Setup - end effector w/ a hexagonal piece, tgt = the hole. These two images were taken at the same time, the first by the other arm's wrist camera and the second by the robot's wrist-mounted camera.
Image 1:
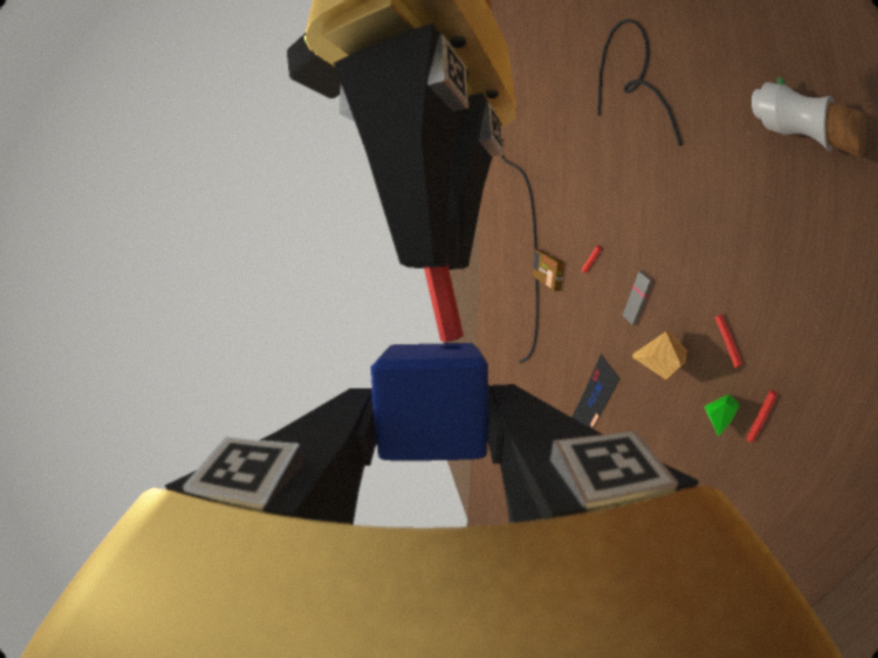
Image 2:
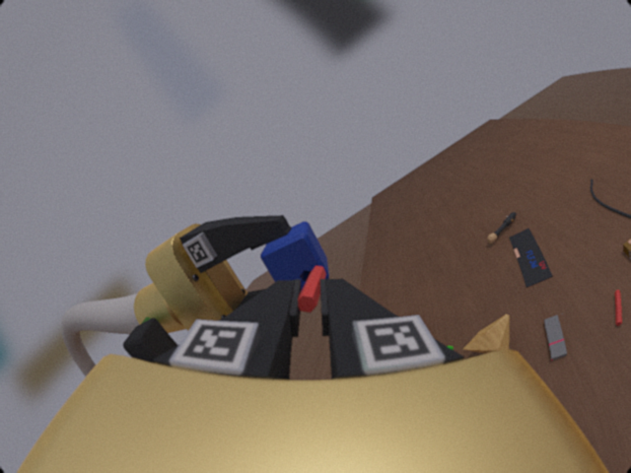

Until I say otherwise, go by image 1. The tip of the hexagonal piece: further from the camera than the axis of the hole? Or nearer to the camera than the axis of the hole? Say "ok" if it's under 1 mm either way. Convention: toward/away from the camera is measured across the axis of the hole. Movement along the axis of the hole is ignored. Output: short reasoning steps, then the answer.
Image 1: tip at (452, 339), hole at (453, 347)
Image 2: tip at (318, 272), hole at (307, 276)
Let g be the gap along the axis, d the offset away from image 1's camera, and s the offset to the right in image 1
s ≈ -0.4 mm
In image 1 it looks 2.7 mm out along the axis: 0.99 g + 0.17 d = 2.7
In image 2 it looks 6.0 mm across the axis (right is positive): 0.88 d + 0.48 s = 6.0
Solving: g = 1.5 mm, d = 7.0 mm
=> further

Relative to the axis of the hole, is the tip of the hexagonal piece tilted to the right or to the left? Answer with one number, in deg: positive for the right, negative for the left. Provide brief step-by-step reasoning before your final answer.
Tip at (452, 339)
20 mm back along its center line: (438, 278)
If it were straight, that would be at (450, 276)
The difference has a component of 12.1 px to the left
At about 3.15 px/mm, that's 12.1 / 3.15 = 3.8 mm
Its tail end leans asin(3.8 / 20) = 11° that way, so its tip points to the right
=> +11

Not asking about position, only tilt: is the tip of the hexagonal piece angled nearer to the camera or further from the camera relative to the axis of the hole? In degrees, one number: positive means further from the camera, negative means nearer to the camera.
+3
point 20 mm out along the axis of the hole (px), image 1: (452, 280)
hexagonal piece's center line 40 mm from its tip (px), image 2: (307, 302)
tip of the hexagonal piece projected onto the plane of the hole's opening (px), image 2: (318, 271)
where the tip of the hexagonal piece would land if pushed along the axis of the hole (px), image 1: (452, 343)
